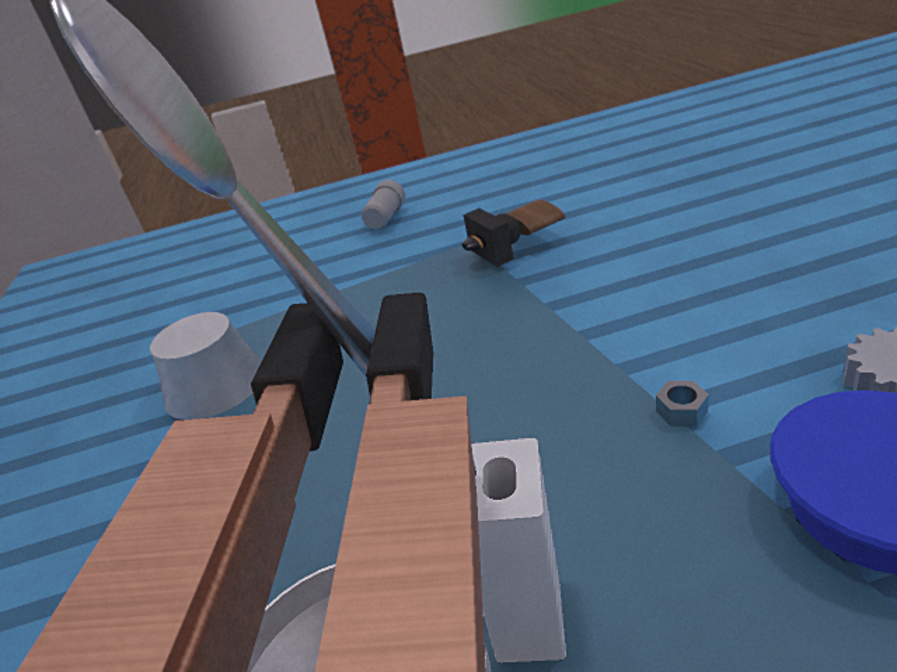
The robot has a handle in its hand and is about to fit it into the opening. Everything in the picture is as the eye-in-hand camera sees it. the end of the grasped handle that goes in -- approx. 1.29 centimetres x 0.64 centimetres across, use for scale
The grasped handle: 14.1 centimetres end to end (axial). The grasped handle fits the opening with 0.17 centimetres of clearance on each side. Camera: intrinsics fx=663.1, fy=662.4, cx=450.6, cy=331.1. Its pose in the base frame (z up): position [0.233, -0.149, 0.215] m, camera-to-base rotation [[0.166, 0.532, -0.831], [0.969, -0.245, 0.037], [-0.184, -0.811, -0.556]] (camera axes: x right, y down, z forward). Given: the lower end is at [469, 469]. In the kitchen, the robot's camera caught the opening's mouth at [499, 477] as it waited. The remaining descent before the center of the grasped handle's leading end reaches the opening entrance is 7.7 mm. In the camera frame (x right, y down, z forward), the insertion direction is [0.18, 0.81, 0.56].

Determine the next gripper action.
Swing the handle's top 18 degrees to the right and 5 degrees away from the viewer, pivoting on its lower end. Roll it 8 degrees clockwise, as seen from its top. Shift the handle 7.8 mm to the right and 1.7 mm away from the viewer. Then slide it straight in.
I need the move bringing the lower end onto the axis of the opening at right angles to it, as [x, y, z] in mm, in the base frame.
[-1.3, 7.8, 0.0]
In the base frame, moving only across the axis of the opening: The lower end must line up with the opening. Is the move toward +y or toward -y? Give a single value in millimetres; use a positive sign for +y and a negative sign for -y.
7.8
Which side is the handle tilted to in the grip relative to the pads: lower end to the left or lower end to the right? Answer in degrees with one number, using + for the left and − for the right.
-22
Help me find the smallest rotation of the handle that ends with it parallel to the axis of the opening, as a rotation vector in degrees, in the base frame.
[-18, -4, 0]
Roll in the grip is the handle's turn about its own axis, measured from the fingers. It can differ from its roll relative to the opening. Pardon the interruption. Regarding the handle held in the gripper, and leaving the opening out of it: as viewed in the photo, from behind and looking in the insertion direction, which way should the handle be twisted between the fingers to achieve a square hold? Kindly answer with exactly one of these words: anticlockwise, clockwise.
clockwise
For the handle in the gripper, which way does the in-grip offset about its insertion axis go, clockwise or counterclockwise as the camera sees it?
counterclockwise
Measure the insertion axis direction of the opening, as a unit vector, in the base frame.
[0.00, 0.00, -1.00]
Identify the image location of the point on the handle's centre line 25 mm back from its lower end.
[425, 417]
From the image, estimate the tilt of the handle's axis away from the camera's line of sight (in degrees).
43 degrees
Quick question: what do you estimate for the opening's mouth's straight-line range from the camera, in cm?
19.7 cm
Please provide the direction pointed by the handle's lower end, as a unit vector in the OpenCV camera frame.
[0.47, 0.66, 0.59]
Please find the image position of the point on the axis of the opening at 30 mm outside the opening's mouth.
[483, 399]
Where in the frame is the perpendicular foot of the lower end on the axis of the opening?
[495, 459]
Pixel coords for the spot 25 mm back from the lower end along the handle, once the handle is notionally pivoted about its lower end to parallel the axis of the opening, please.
[453, 402]
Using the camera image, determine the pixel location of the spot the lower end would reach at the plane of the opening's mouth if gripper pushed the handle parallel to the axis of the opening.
[473, 488]
